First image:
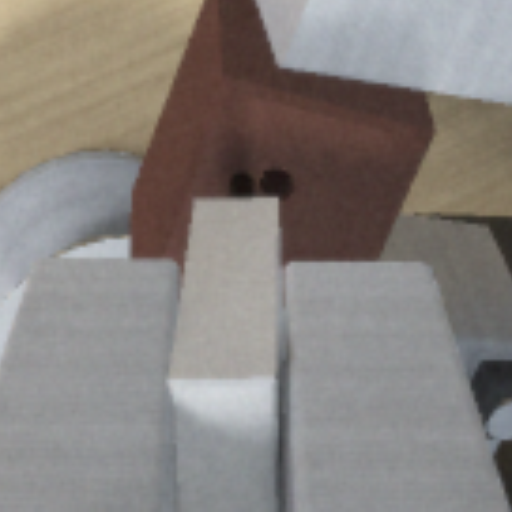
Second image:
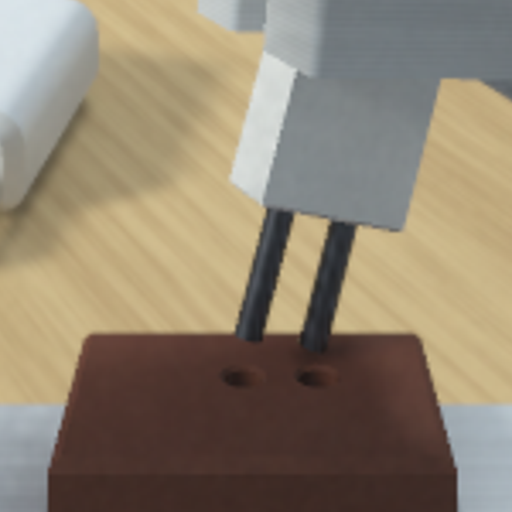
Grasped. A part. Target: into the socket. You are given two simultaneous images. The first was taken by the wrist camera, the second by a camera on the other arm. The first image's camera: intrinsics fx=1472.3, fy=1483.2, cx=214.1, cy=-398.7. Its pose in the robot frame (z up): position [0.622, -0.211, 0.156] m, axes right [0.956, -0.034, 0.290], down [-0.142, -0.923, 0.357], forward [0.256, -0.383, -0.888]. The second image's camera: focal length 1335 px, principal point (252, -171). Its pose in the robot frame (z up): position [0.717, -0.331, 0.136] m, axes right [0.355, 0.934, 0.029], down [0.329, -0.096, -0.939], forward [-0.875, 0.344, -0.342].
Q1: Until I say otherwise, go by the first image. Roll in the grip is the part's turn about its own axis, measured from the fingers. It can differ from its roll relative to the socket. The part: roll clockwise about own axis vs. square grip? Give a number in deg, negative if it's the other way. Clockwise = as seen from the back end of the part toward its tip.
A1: -3
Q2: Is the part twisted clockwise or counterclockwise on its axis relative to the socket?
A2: counterclockwise
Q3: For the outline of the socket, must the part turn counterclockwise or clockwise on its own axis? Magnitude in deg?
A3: 21 deg clockwise
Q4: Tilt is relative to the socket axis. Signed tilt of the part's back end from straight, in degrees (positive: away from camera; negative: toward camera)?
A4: -18°
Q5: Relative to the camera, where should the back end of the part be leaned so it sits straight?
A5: Away from the camera
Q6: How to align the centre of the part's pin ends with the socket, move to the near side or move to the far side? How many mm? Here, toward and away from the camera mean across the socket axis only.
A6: 0.8 mm to the far side
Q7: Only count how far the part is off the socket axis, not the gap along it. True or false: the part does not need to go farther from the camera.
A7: False
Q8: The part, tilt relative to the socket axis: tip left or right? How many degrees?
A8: 3 deg right
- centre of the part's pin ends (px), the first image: (243, 216)
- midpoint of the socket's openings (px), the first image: (265, 210)
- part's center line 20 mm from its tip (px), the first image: (234, 349)
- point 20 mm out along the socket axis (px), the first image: (284, 420)
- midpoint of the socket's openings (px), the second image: (280, 375)
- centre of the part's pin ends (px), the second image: (280, 342)
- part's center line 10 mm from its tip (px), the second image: (316, 201)
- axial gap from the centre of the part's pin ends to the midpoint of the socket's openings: 1.4 mm
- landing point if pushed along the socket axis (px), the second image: (280, 362)
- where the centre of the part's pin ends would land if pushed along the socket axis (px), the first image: (242, 203)
